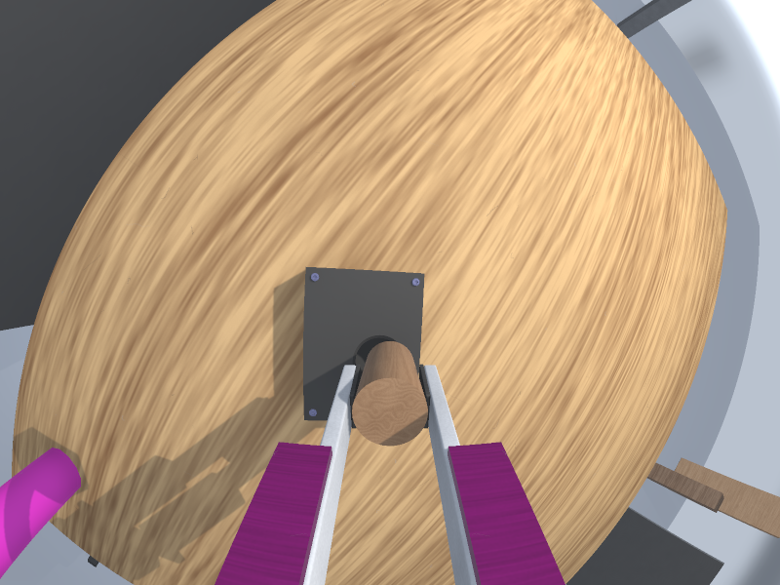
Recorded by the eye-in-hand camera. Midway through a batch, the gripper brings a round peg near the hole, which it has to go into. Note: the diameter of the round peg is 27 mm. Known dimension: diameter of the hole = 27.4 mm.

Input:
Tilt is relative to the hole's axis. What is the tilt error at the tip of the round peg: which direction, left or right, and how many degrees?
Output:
Right, 14°

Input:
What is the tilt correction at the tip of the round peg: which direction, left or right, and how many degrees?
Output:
Left, 14°

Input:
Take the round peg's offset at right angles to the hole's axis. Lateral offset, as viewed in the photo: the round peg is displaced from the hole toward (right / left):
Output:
Right
